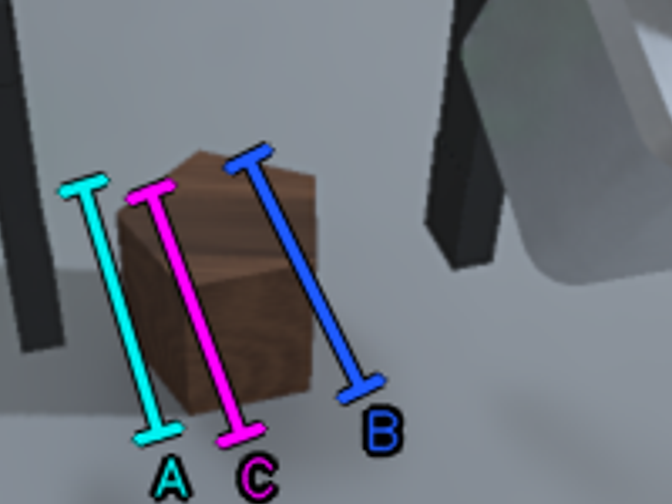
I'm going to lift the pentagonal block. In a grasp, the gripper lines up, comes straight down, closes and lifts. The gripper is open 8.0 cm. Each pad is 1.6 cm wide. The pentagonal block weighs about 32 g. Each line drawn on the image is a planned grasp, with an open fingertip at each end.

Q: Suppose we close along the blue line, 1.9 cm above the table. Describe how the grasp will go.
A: It's held firmly, and lifts cleanly.
